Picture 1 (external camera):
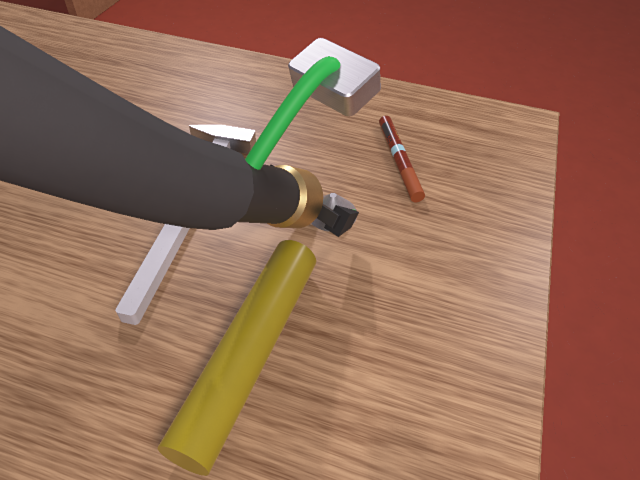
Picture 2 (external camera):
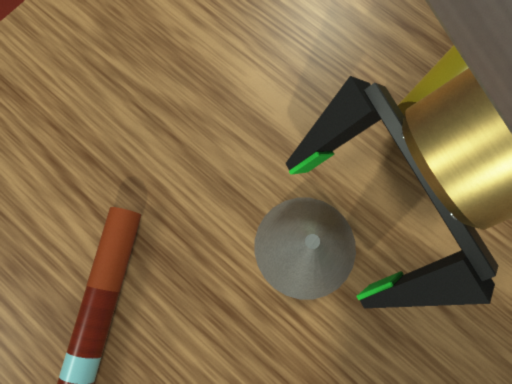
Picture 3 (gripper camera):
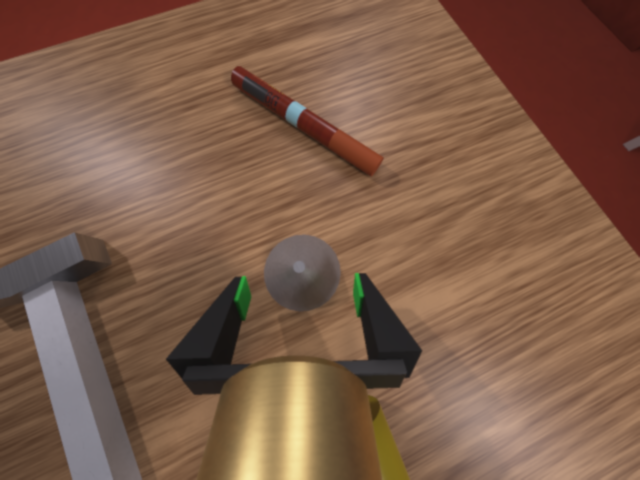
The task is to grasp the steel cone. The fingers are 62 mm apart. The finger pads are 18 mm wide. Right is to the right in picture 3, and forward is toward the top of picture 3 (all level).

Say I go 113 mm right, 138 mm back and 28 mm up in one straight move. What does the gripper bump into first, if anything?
The rod
